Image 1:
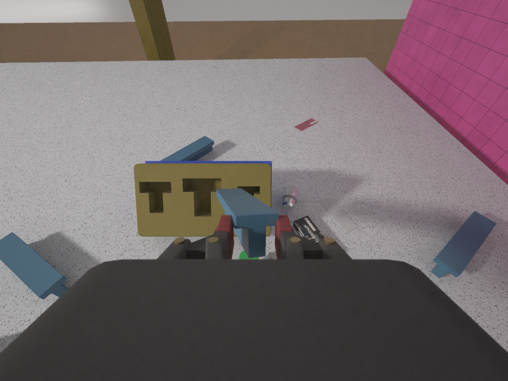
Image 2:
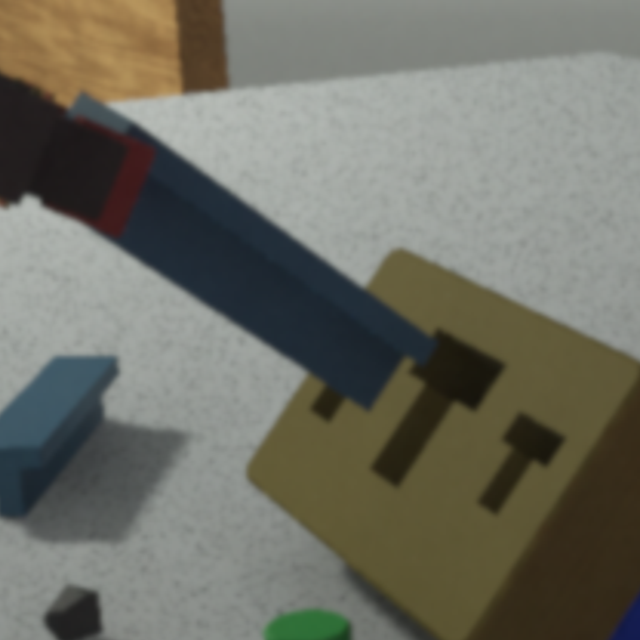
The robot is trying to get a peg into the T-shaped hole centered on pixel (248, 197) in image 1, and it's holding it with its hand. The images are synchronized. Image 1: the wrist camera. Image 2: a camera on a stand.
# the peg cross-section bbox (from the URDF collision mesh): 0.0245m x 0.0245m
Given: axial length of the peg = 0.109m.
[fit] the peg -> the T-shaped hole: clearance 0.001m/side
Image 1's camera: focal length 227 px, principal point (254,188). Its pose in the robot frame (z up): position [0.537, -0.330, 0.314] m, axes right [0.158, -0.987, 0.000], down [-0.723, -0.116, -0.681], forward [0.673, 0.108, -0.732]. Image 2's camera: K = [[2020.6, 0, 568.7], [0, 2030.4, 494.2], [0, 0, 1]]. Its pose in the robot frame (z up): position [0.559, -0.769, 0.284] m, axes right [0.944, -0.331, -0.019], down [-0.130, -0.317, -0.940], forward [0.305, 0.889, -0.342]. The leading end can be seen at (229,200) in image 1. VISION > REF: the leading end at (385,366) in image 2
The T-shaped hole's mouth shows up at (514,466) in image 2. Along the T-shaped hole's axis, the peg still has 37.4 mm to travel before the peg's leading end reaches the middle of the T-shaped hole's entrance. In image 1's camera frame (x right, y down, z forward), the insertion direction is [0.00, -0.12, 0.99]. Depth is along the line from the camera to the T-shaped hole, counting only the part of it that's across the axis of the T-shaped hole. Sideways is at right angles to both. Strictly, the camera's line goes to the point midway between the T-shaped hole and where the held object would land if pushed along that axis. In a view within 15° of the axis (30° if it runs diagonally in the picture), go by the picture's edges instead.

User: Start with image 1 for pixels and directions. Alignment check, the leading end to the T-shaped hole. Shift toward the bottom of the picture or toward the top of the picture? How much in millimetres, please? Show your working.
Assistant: Leading end at (229,200), T-shaped hole at (248,197)
Gap along the axis ≈ 37.4 mm
Pushed straight in, it lands at (232,195)
Its miss has a component of 2.5 px toward the top of the picture
Scale that way ≈ 0.85 px/mm
Offset = 2.5 / 0.85 = 2.9 mm
So: Down, 2.9 mm
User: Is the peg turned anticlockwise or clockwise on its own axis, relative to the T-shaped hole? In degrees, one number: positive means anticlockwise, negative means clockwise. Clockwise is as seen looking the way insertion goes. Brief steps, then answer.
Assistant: Across its leading end, its midline runs from (217,201) to (240,200)
Matched to the T-shaped hole, that would run from (217,201) to (240,200)
So it's rolled about 0°
So: 0
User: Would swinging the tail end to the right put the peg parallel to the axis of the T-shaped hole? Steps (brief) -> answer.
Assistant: Leading end at (229,200)
50 mm back along its center line: (237,211)
If it were straight, that would be at (221,211)
The difference has a component of 15.8 px to the right
At about 1.27 px/mm, that's 15.8 / 1.27 = 12.4 mm
Its tail end leans asin(12.4 / 50) = 14° that way, so its leading end points to the left
So: No
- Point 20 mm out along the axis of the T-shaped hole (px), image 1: (248,200)
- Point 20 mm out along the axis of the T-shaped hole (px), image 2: (459,428)
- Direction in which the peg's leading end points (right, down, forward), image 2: [0.55, 0.38, 0.75]
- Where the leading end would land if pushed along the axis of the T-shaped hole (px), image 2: (488,437)
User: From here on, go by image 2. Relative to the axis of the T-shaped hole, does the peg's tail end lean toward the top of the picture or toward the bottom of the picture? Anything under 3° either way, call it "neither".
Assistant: neither
